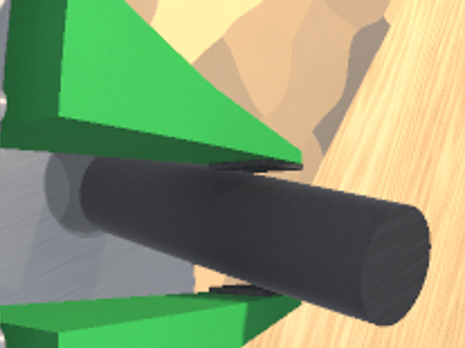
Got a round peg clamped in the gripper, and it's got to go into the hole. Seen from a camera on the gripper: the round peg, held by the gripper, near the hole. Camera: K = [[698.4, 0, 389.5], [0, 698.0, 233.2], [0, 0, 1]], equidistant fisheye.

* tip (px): (115, 190)
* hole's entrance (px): (88, 184)
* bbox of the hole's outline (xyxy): [48, 136, 126, 233]
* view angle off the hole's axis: 33°
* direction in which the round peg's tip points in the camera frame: [-0.82, -0.19, 0.53]
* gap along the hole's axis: 15.7 mm
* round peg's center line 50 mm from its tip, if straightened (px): (236, 181)
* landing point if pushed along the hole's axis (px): (86, 192)
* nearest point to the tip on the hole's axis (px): (117, 181)
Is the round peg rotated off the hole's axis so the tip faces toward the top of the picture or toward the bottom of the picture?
up
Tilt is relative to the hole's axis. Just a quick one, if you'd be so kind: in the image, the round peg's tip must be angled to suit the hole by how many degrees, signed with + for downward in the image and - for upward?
+11°
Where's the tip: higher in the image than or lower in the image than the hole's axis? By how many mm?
lower, 2.4 mm
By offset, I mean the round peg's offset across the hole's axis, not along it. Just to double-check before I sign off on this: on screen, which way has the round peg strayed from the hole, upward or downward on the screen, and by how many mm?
Downward, 2.4 mm
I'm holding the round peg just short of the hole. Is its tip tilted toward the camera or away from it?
Away from the camera.
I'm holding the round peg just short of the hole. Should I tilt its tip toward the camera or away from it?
Toward the camera.
